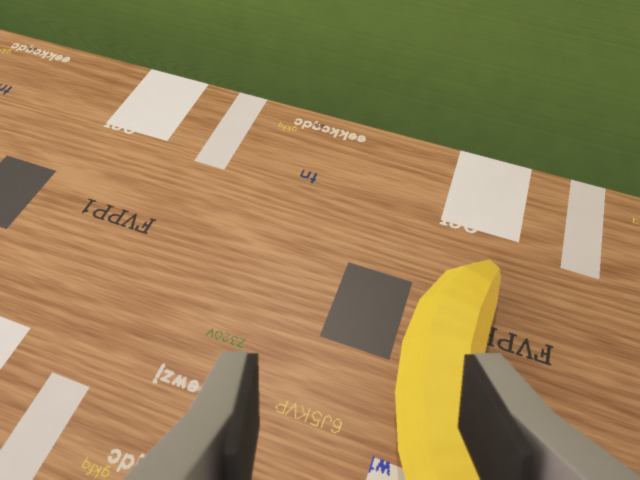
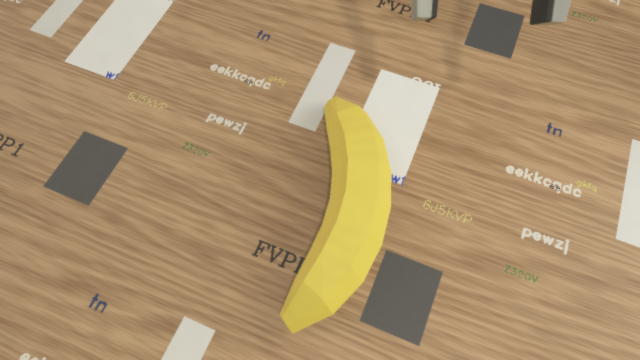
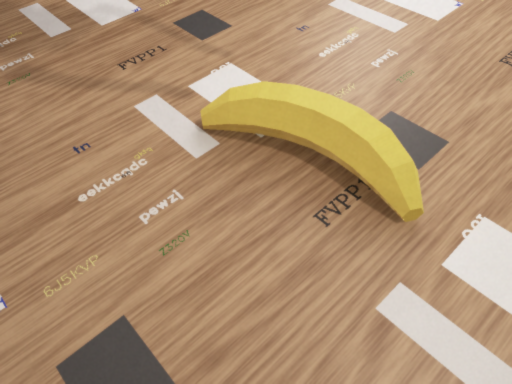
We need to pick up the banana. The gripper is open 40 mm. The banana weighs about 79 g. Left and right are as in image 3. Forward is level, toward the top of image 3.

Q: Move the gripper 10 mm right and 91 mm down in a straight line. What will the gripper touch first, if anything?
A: Nothing
